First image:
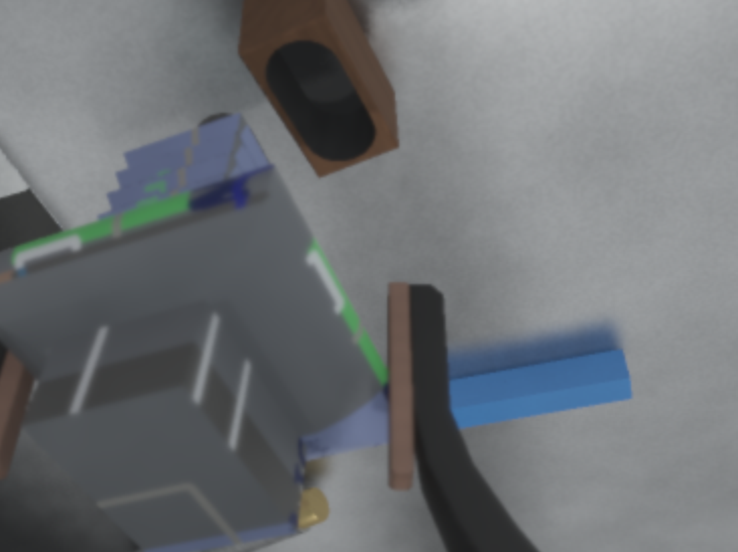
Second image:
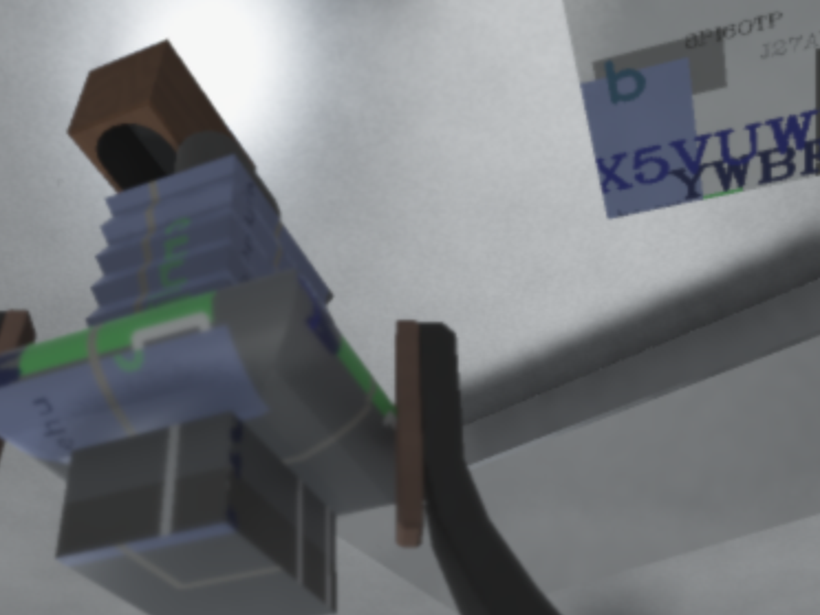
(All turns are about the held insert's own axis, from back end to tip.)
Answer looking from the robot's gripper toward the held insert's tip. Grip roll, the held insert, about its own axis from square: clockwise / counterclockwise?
Counterclockwise
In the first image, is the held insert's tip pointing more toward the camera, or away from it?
Away
